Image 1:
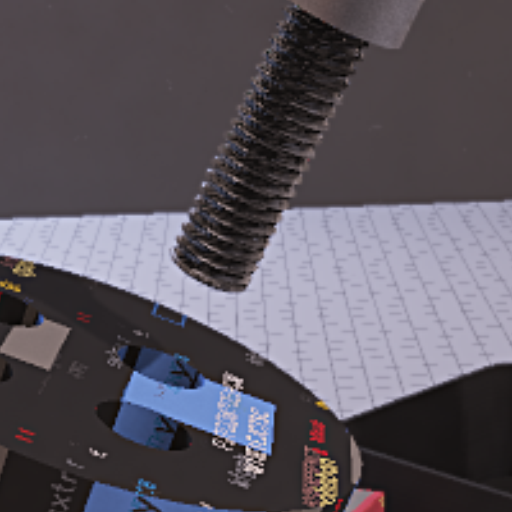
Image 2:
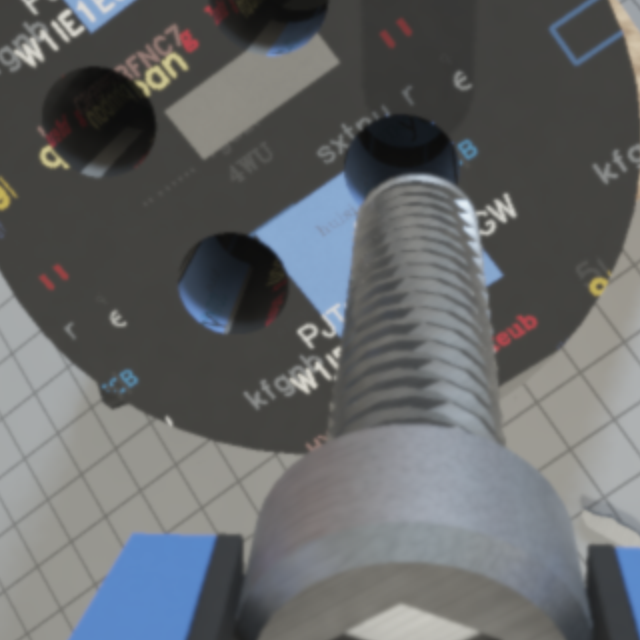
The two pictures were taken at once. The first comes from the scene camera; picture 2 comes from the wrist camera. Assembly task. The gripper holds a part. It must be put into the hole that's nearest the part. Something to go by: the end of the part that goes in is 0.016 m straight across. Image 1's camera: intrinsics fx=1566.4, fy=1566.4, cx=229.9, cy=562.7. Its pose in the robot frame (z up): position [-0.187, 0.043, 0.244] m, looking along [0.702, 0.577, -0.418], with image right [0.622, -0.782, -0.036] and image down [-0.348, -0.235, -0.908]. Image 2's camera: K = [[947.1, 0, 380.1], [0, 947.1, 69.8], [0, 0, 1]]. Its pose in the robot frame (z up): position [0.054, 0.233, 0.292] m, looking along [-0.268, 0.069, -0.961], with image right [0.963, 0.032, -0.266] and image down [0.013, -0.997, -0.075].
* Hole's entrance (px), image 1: (161, 367)
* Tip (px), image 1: (207, 271)
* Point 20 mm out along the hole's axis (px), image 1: (198, 267)
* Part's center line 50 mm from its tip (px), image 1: (334, 11)
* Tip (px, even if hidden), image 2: (417, 227)
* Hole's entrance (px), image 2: (401, 169)
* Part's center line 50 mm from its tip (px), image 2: (414, 556)
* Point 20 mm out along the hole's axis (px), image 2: (398, 225)
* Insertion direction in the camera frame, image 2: [0.04, -0.25, 0.97]
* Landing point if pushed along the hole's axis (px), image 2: (417, 173)
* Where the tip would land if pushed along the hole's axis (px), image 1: (171, 367)

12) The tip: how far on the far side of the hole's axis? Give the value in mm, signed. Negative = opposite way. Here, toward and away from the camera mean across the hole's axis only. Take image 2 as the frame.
0.4

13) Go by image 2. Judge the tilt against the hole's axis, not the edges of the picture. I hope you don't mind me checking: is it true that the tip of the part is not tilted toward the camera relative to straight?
No

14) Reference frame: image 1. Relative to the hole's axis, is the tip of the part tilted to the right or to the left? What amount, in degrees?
Left, 5.1°

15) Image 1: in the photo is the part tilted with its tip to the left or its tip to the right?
left
